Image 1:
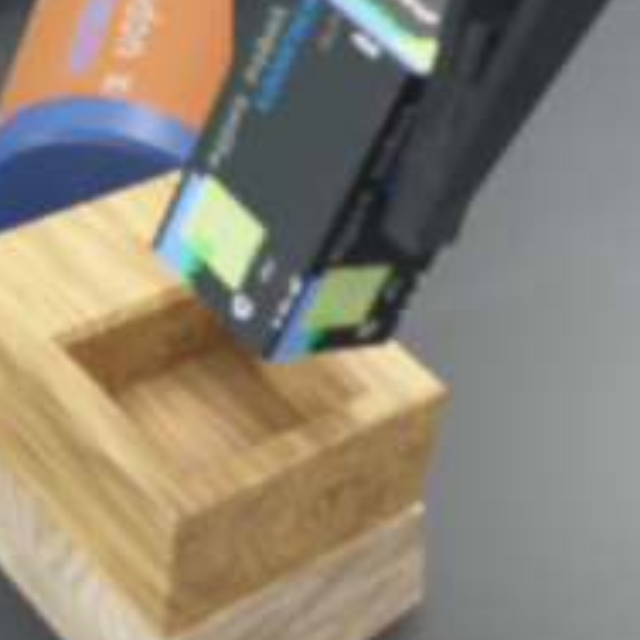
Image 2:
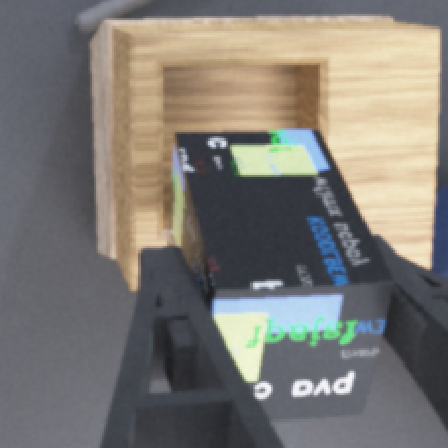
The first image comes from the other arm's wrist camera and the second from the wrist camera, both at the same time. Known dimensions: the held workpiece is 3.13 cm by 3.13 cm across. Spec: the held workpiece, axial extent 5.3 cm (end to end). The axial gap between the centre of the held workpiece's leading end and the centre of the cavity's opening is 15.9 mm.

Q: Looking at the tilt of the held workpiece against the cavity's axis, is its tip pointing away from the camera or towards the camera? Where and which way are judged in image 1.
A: Towards

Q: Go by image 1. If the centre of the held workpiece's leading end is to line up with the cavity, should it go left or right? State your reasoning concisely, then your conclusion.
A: Tip at [269, 297], cavity at [211, 364]
Gap along the axis ≈ 15.9 mm
Pushed straight in, it lands at [260, 365]
Its miss has a component of 48.7 px right
Scale that way ≈ 5.66 px/mm
Offset = 48.7 / 5.66 = 8.6 mm
Answer: Left

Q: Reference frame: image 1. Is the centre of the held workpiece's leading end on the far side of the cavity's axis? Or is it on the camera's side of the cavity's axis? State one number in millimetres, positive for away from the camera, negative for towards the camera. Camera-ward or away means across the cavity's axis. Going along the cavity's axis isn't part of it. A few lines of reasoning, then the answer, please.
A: Image 1: tip at [269, 297], cavity at [211, 364]
Image 2: tip at [241, 194], cavity at [244, 147]
Let g be the gap along the axis, d the offset away from image 1's camera, and s the offset to the right in image 1
s ≈ 8.6 mm
In image 1 it looks 12.6 mm out along the axis: 0.74 g + 0.67 d - 0.01 s = 12.6
In image 2 it looks 5.1 mm out along the axis: 0.31 g + 0.94 d - 0.13 s = 5.1
Solving: g = 15.9 mm, d = 1.4 mm
Answer: 1.4

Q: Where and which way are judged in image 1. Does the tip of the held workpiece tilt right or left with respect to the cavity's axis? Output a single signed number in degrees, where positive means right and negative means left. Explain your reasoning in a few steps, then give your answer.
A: Tip at [269, 297]
50 mm back along its center line: [397, 40]
If it were straight, that would be at [306, 41]
The difference has a component of 92.9 px right
At about 6.54 px/mm, that's 92.9 / 6.54 = 14.2 mm
Its rear end leans asin(14.2 / 50) = 16° that way, so its tip points left
Answer: -16
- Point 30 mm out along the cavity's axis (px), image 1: [226, 230]
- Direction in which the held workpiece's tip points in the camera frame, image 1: [-0.42, 0.75, 0.51]
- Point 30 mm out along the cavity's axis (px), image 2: [281, 172]
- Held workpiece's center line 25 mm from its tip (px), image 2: [263, 262]
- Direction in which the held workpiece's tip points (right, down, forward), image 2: [0.03, -0.46, 0.89]
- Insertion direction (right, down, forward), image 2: [-0.01, -0.13, 0.99]
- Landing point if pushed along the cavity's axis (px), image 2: [224, 179]

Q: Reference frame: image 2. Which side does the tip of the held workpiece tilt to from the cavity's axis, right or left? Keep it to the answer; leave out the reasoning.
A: Right

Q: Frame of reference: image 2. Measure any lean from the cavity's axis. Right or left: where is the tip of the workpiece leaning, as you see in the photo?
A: right
